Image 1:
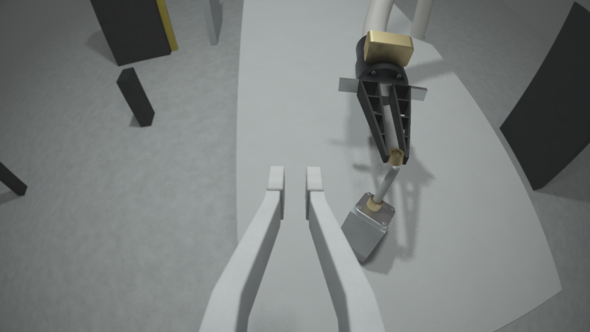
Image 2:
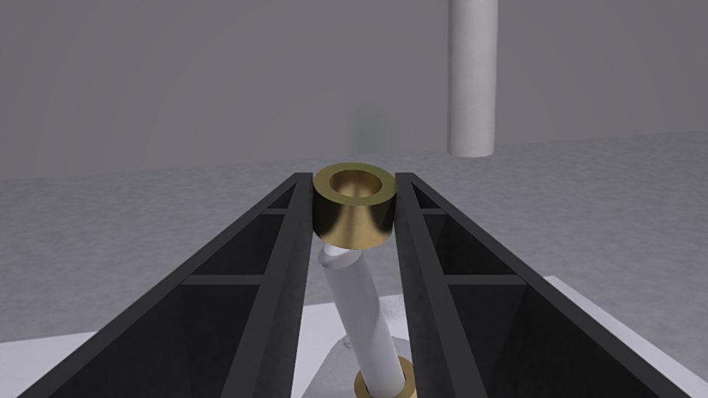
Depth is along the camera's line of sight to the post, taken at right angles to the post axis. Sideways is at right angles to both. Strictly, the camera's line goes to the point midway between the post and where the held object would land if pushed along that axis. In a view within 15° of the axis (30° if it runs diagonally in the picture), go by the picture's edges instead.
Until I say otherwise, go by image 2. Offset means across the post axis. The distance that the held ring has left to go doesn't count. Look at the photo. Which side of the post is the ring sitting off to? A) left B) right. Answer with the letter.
B
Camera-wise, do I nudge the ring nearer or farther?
farther
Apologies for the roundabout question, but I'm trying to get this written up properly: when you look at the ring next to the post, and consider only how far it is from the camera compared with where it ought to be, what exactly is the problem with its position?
It's too close to the camera
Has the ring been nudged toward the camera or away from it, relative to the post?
Toward it
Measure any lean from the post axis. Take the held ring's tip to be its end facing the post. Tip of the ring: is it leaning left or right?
Left.
